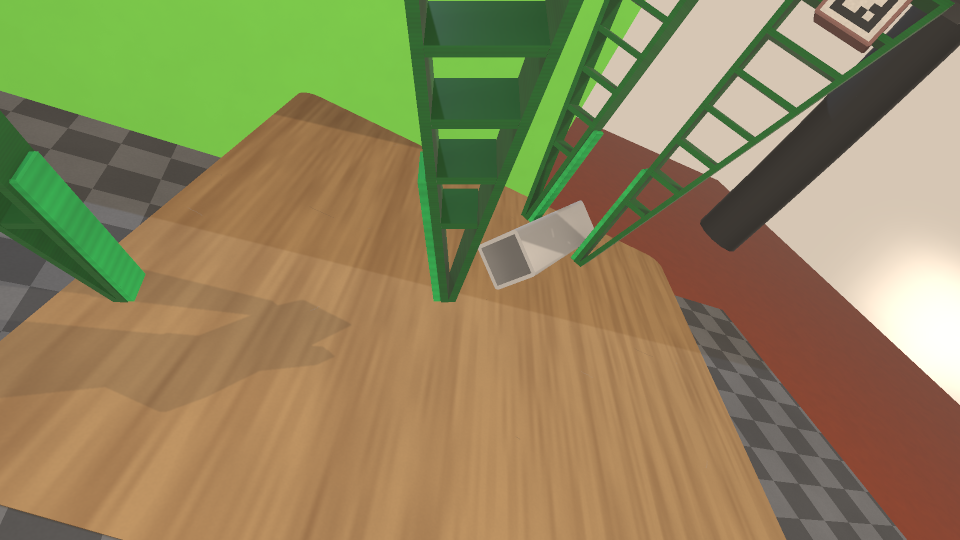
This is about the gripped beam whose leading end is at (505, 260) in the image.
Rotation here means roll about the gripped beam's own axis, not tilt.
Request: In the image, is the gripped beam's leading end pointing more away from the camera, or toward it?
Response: toward
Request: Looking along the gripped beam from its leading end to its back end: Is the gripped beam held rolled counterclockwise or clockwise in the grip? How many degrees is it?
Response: clockwise, 28 deg
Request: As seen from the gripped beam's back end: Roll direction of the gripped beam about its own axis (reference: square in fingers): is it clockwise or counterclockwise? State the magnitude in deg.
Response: counterclockwise, 28 deg
